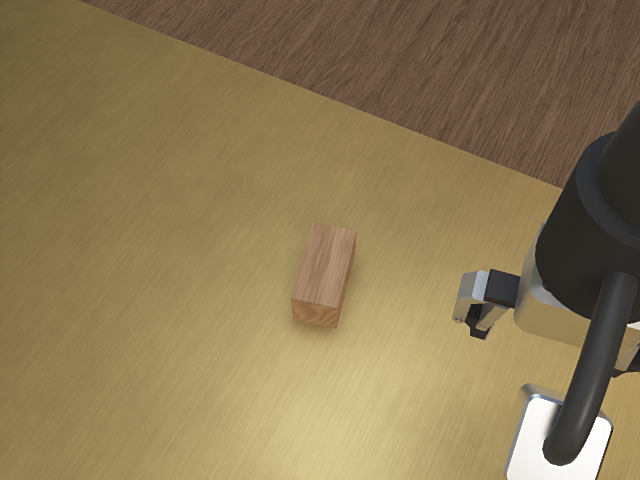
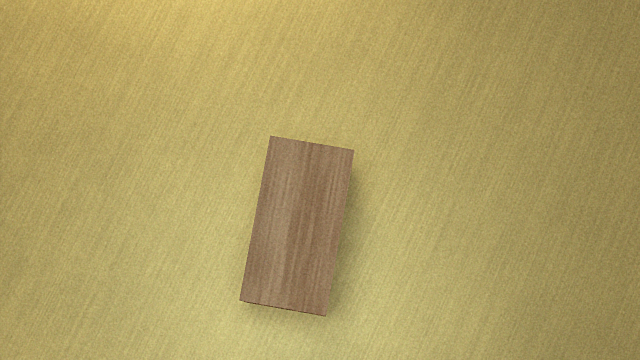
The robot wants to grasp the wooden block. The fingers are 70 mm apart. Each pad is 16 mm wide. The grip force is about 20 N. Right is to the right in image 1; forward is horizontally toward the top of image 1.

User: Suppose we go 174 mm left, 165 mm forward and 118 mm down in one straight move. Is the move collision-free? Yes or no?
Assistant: No
